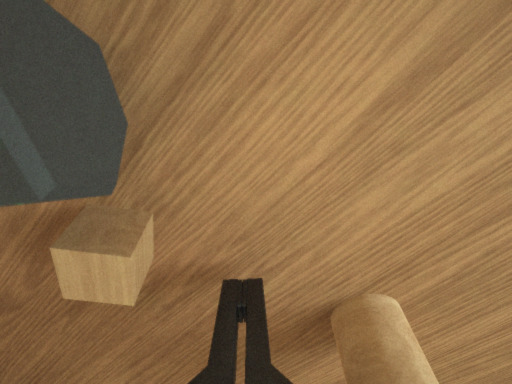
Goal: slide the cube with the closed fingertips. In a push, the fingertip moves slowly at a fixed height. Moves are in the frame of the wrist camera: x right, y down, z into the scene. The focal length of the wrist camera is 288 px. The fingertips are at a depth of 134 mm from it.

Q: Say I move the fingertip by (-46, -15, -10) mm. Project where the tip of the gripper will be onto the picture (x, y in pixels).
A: (135, 260)

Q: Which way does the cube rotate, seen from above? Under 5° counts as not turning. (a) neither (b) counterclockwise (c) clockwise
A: a
